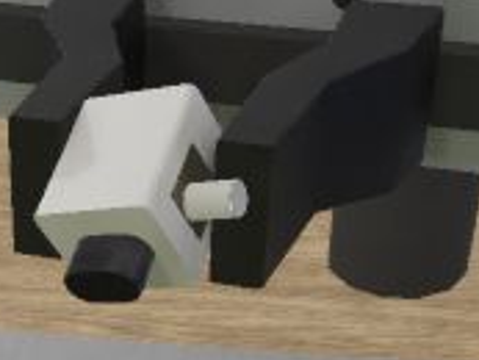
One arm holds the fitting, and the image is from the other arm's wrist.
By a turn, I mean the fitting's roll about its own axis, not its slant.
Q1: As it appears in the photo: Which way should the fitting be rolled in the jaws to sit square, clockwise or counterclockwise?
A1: Clockwise

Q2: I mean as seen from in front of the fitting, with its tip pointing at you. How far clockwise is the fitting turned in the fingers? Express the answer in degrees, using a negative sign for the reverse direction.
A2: -19

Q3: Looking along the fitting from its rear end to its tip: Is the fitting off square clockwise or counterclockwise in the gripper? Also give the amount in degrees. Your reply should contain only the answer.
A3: Clockwise, 19°
